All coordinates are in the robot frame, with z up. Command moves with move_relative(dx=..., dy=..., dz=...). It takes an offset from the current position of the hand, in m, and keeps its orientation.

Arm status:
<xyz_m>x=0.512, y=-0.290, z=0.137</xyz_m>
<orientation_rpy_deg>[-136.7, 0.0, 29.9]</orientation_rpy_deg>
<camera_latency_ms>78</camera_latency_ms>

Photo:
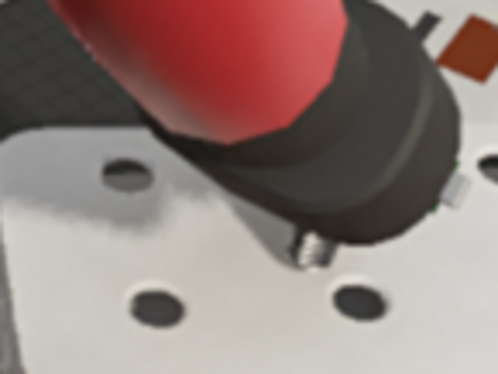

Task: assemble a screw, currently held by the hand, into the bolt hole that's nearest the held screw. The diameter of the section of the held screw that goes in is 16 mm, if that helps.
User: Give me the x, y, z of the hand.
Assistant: x=0.512, y=-0.290, z=0.137
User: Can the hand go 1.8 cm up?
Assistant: move_relative(dx=0.000, dy=0.000, dz=0.018)
